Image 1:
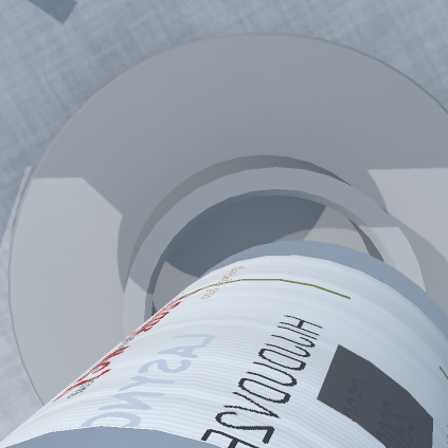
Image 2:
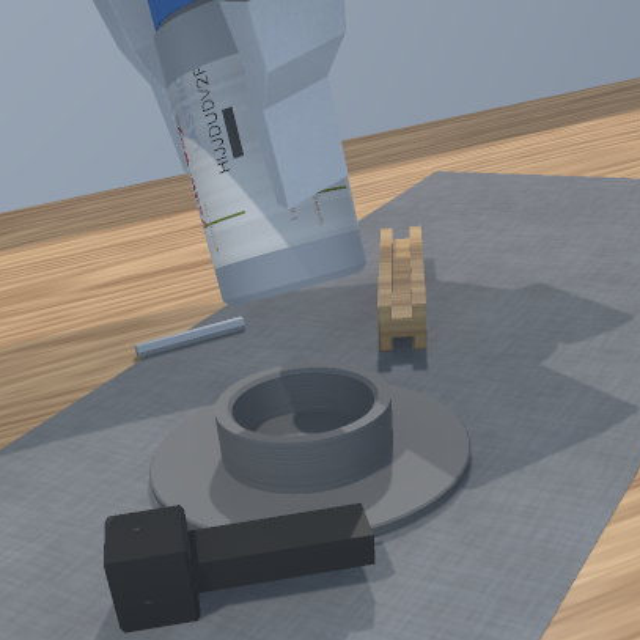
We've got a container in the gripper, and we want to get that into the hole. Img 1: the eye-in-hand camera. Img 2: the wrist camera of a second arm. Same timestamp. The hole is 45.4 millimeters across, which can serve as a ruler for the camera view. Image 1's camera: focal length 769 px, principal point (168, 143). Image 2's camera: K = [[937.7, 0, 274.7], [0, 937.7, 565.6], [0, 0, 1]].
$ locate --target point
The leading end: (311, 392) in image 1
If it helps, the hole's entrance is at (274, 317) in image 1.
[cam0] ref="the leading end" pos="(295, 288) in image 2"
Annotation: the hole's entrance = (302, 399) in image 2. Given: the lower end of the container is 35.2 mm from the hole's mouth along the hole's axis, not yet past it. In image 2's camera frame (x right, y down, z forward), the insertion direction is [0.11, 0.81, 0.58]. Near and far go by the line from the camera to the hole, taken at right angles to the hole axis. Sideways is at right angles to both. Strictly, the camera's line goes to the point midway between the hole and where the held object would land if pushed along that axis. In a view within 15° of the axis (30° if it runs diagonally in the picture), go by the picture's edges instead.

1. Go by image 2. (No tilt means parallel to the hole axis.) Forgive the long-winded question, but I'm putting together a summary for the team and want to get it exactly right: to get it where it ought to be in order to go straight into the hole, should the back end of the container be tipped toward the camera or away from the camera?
Toward
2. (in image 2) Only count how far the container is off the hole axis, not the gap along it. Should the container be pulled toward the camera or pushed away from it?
pulled
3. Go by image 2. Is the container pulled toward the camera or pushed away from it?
pushed
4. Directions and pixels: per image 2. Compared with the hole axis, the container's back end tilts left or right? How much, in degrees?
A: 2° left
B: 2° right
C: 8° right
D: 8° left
D
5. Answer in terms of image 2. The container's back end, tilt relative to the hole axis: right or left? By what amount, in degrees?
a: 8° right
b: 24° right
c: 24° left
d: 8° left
d
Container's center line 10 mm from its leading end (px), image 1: (297, 423)
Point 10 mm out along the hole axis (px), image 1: (283, 337)
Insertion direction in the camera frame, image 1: [-0.01, -0.11, 0.99]
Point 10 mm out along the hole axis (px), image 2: (299, 370)
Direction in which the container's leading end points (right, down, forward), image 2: [0.25, 0.93, 0.28]
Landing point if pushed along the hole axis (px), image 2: (306, 397)
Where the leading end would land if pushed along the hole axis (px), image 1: (274, 309)
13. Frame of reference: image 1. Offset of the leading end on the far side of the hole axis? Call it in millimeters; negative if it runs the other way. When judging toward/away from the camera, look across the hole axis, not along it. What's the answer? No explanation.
-1.6
